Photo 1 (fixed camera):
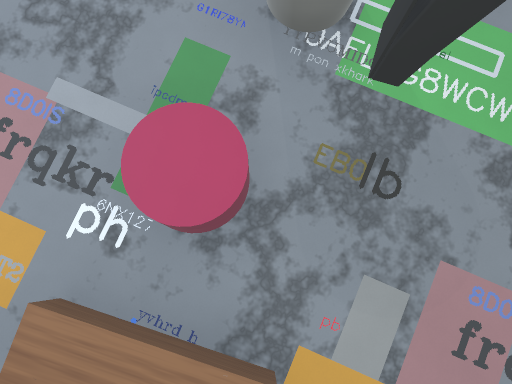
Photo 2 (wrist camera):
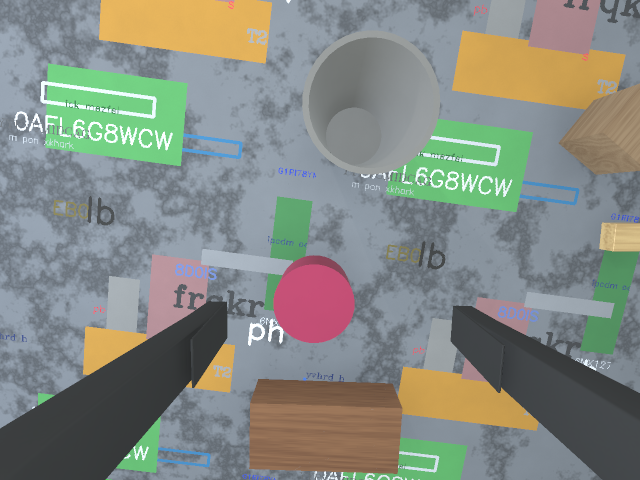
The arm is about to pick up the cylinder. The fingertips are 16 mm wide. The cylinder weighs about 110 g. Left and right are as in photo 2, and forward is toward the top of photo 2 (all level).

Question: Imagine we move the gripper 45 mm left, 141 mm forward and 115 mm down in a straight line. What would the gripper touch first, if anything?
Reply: The cup
